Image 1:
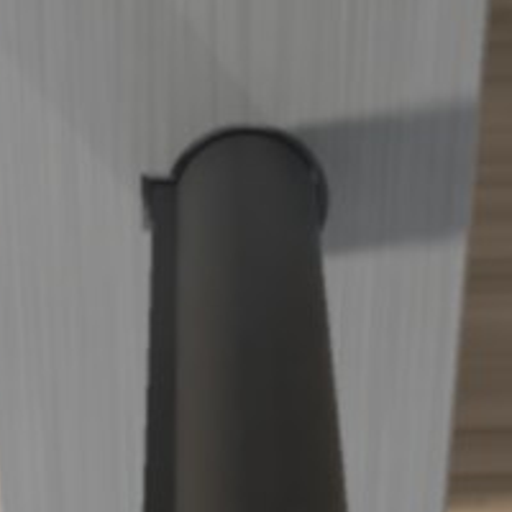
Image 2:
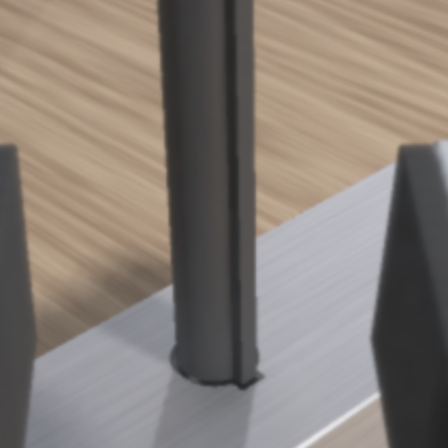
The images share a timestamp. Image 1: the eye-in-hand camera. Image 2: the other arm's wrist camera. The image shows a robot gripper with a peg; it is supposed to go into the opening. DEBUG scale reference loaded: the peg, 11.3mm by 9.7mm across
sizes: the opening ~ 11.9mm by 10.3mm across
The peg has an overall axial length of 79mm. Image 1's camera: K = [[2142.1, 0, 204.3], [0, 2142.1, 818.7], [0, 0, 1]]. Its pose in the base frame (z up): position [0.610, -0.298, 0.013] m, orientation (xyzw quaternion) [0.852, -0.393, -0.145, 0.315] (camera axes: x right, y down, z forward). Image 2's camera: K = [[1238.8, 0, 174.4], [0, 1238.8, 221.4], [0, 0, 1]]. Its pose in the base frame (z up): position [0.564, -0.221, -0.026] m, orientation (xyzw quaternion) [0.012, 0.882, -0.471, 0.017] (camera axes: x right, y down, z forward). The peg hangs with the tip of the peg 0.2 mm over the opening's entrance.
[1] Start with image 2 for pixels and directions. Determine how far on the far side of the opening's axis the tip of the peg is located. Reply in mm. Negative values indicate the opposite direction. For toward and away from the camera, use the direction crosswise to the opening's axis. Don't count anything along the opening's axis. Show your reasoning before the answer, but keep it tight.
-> Image 2: tip at (214, 355), opening at (214, 356)
Image 1: tip at (246, 203), opening at (246, 202)
Let g be the gap along the axis, d the offset away from image 2's camera, and s the offset to the right in image 2
s ≈ 0.0 mm
In image 2 it looks 0.1 mm out along the axis: 0.77 g + 0.64 d = 0.1
In image 1 it looks 0.0 mm across the axis (right is positive): 0.72 d - 0.69 s = 0.0
Solving: g = 0.1 mm, d = 0.0 mm
Final answer: 0.0

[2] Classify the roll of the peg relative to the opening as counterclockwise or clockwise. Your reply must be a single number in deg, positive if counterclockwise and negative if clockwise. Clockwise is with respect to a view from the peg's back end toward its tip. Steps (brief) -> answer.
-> Across its tip, its midline runs from (186, 373) to (242, 339)
Matched to the opening, that would run from (186, 373) to (242, 339)
So it's rolled about 0°
Final answer: 0
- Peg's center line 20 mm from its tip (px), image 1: (252, 342)
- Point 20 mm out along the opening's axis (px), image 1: (251, 341)
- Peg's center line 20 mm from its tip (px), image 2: (210, 224)
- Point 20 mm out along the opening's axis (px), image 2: (210, 225)
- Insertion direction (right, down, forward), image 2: [0.04, 0.83, 0.56]
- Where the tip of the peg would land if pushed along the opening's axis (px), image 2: (214, 356)
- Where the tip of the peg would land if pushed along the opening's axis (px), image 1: (246, 202)
